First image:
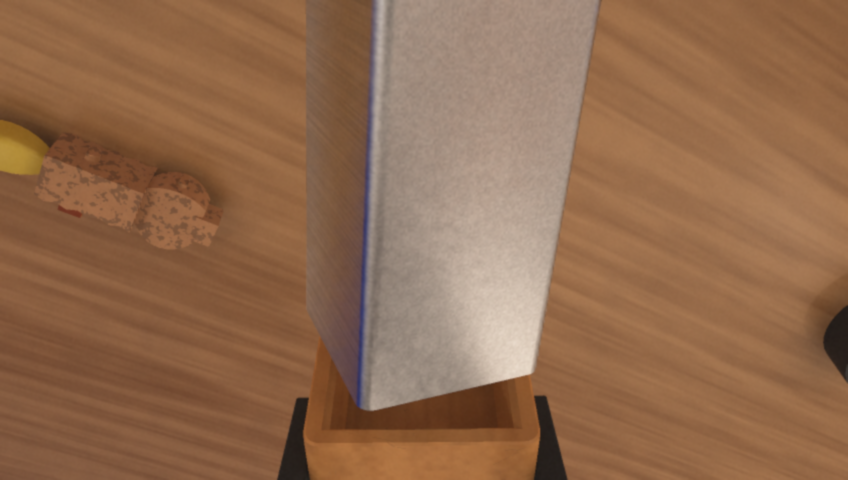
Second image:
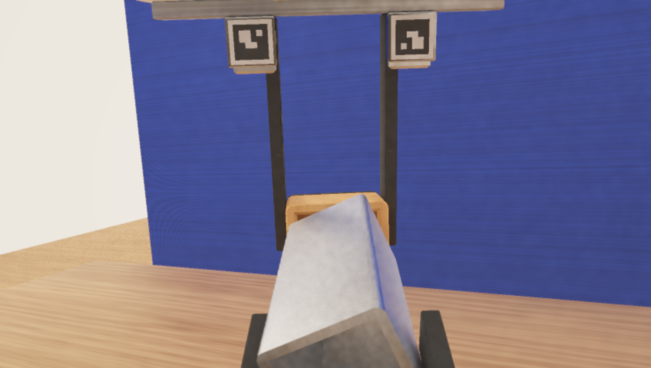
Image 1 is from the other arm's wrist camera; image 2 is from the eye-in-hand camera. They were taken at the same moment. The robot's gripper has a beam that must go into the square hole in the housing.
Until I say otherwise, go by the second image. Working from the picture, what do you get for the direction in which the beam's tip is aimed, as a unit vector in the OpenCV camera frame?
[0.02, -0.28, 0.96]
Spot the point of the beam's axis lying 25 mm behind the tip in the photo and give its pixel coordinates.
(343, 276)
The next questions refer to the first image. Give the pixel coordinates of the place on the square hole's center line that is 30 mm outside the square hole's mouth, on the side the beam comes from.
(420, 219)
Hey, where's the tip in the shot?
(416, 336)
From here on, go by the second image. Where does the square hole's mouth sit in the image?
(338, 252)
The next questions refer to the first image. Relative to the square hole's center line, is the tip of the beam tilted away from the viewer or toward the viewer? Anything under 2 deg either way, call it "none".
toward
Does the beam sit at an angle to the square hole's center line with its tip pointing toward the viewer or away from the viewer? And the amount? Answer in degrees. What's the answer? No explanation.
toward, 8 deg
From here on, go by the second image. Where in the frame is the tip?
(342, 245)
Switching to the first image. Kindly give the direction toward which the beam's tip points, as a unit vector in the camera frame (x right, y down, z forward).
[-0.07, 0.89, 0.45]
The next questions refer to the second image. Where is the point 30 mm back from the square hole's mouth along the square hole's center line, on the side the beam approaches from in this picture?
(345, 277)
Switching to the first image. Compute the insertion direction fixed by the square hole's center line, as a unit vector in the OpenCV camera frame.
[0.00, 0.82, 0.57]
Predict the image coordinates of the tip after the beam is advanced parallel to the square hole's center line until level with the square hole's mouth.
(416, 381)
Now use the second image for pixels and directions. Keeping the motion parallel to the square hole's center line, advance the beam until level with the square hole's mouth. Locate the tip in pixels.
(340, 238)
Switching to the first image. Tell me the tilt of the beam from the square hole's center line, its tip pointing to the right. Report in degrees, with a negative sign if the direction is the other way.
-4
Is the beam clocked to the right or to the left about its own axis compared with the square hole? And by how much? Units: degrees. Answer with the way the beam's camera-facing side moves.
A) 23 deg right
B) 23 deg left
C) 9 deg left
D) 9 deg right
A
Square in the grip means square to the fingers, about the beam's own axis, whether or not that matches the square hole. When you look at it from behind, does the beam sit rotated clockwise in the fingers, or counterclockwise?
counterclockwise
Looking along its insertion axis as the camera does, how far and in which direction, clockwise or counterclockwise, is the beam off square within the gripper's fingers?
It's 23° counterclockwise off square in the fingers.
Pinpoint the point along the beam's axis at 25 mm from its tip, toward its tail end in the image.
(427, 197)
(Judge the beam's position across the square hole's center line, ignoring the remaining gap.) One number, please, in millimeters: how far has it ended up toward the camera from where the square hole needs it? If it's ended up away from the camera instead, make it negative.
+6 mm
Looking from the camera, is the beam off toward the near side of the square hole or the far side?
Near side
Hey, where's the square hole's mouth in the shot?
(421, 358)
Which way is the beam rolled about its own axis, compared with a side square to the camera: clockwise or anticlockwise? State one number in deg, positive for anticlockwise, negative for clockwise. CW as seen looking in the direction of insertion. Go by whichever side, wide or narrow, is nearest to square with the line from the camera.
26
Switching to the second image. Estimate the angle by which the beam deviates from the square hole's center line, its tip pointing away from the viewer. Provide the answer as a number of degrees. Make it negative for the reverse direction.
-7
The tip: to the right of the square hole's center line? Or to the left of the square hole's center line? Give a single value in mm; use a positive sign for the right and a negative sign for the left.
2
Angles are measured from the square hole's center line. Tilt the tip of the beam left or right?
Left
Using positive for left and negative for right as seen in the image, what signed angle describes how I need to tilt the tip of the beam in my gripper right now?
6°
